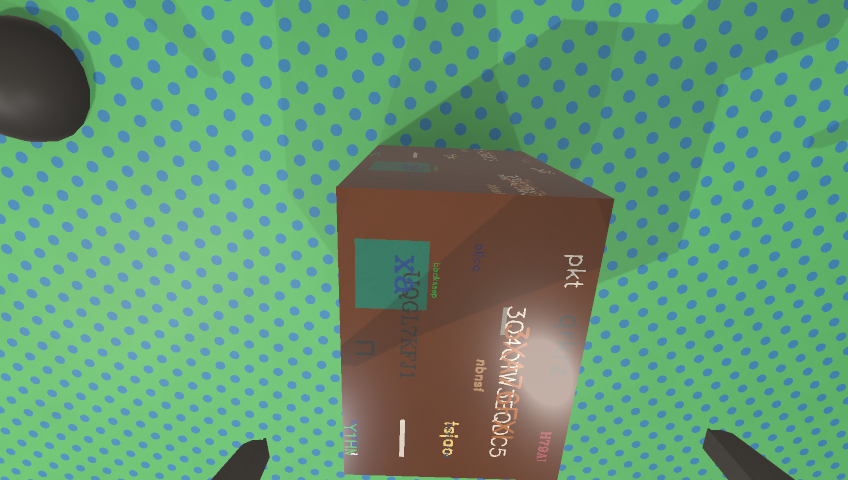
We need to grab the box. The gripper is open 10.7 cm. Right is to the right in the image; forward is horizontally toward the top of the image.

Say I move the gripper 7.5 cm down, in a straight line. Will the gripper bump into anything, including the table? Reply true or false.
false

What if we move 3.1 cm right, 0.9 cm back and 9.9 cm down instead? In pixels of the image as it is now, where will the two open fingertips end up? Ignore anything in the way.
[409, 295] and [630, 290]

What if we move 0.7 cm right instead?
[296, 447] and [733, 437]

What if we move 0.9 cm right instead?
[304, 447] and [740, 437]
